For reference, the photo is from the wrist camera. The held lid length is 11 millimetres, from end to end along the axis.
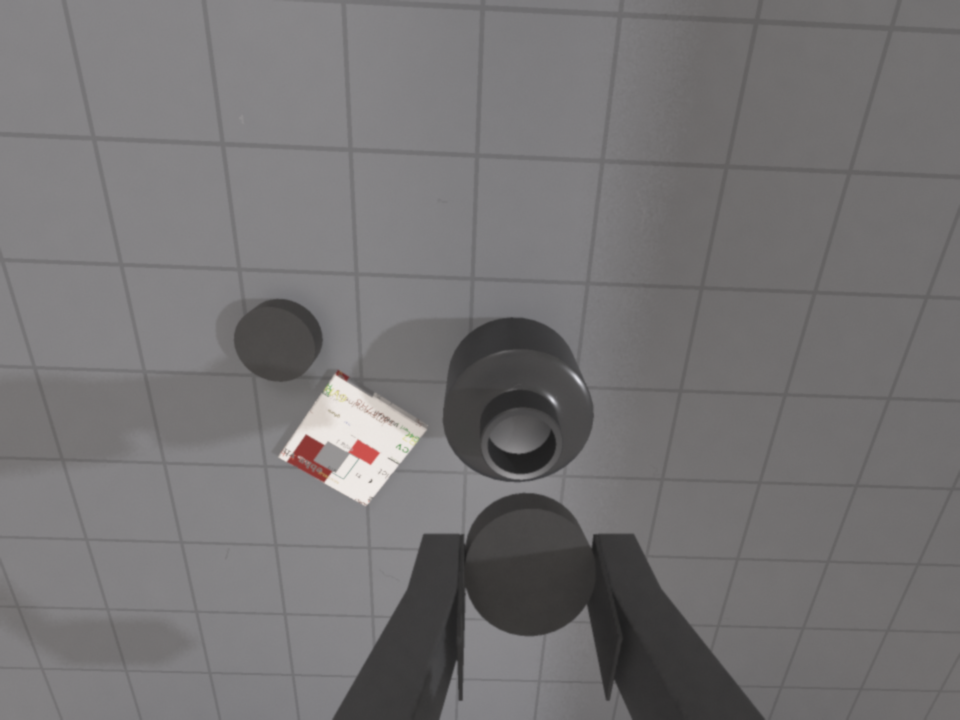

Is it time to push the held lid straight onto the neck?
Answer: No. Swing the held lid's back end 3° left and 18° farther from the camera, pivoting on its leading end. Shift the held lid 0.0029 m right and 0.0041 m closer to the camera. Then guide it straight on.
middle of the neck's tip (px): x=521, y=445
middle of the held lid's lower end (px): x=525, y=551
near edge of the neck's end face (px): x=517, y=410
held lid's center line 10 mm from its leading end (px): x=529, y=570
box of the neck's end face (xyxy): [481, 410, 562, 479]
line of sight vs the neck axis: 32°
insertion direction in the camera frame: [0.00, -0.38, 0.93]
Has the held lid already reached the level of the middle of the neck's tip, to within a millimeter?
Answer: no
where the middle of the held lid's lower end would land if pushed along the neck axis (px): x=514, y=456
